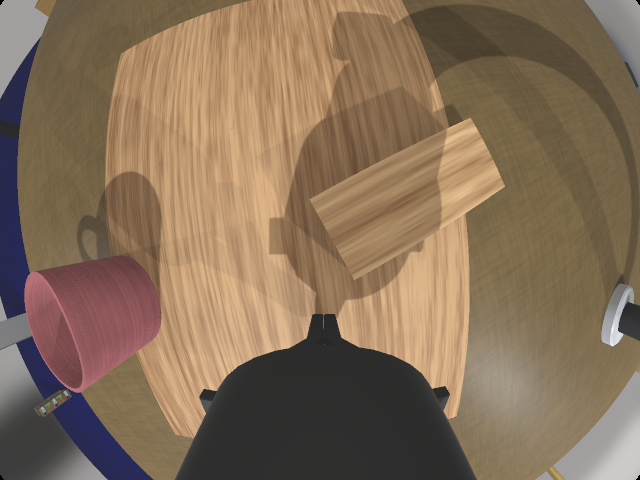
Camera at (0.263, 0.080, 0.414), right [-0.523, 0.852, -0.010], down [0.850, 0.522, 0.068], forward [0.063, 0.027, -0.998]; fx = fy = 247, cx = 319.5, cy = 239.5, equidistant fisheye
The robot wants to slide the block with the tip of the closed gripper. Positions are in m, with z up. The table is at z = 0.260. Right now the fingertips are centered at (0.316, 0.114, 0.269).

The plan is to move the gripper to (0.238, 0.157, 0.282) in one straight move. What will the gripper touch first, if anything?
Nothing
